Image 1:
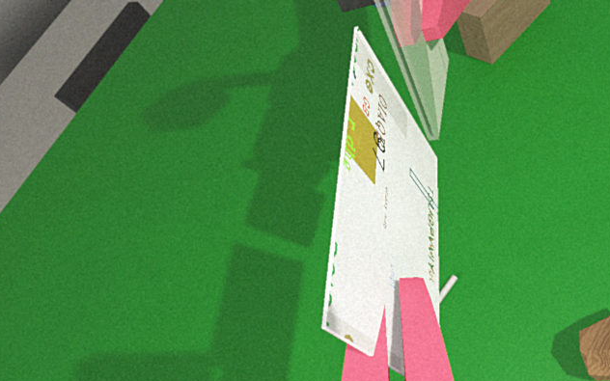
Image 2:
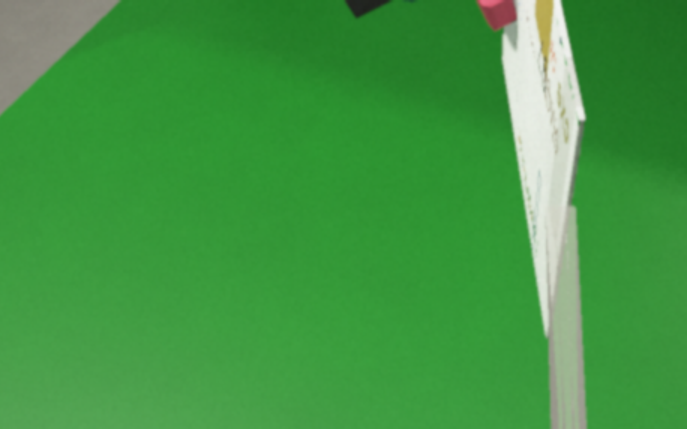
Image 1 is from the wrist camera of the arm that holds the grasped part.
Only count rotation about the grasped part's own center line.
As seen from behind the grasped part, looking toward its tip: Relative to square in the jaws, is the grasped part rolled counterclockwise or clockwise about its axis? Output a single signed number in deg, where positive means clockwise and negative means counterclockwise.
-26
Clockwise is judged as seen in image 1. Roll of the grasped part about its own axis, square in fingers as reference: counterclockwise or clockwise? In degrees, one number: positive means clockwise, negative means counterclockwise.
-26
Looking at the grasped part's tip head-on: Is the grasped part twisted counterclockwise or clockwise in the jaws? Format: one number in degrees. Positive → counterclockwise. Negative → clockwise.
-26
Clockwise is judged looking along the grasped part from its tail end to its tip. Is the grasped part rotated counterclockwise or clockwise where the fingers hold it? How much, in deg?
Counterclockwise, 26 degrees
